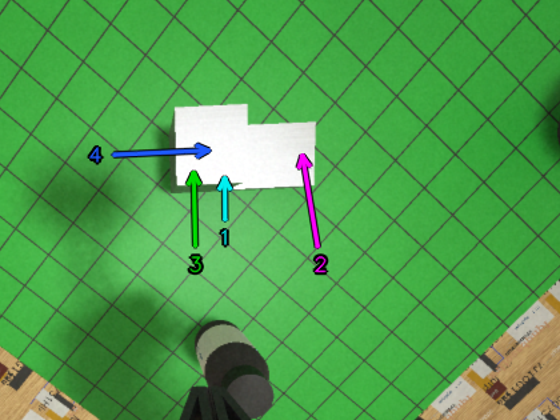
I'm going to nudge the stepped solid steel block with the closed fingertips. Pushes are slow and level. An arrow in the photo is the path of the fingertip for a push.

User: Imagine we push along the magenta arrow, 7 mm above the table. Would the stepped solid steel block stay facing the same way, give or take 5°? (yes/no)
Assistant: no

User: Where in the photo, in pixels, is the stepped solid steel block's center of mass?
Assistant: [222, 156]

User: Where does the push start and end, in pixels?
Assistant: From [317, 246] to [302, 155]
